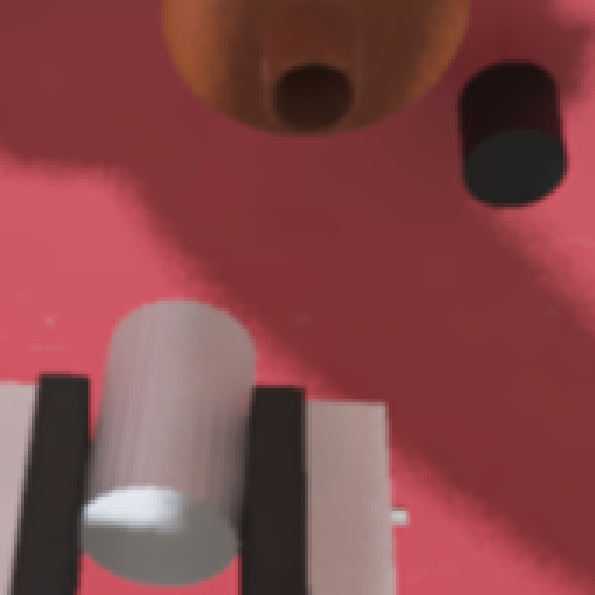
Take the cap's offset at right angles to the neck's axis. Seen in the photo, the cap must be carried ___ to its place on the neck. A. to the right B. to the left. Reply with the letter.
A
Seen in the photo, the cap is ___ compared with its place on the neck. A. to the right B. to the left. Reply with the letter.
B
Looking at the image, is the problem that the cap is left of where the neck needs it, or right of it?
It's left of it.
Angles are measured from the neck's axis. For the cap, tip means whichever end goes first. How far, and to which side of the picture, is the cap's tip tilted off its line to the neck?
2° to the right
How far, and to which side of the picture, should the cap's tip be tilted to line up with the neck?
2° to the left
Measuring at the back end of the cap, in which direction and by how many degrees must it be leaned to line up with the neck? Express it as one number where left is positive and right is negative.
-2°
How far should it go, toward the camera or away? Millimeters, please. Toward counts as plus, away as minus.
+21.6 mm
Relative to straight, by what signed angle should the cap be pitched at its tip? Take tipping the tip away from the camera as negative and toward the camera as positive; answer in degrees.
+2°
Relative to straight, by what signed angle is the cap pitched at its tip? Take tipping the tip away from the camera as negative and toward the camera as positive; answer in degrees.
-2°
